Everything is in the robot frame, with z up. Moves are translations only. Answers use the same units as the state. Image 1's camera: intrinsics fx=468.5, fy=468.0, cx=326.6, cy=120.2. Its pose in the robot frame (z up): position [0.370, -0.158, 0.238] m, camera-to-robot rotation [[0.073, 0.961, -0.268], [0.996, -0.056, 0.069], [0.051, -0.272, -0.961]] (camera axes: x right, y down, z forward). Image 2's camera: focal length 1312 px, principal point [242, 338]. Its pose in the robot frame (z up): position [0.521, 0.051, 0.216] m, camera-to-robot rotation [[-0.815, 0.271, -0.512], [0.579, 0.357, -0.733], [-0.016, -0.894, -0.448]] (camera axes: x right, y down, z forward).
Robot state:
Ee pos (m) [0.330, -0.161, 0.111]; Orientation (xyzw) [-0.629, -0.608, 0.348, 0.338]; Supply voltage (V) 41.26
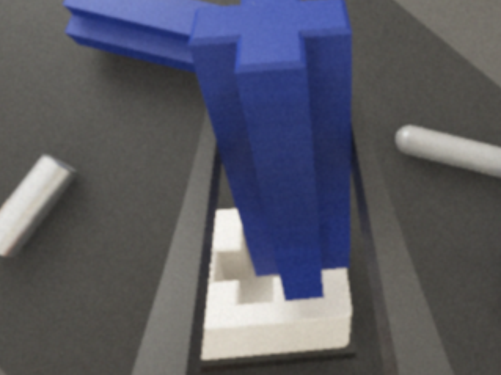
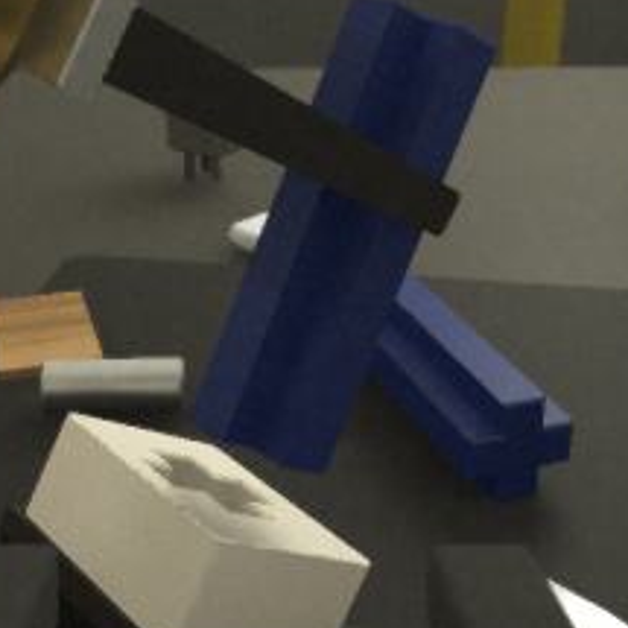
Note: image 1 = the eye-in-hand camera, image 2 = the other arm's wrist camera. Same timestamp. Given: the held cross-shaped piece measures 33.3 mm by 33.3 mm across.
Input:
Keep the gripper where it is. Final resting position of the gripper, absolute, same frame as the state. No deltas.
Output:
[0.330, -0.161, 0.111]
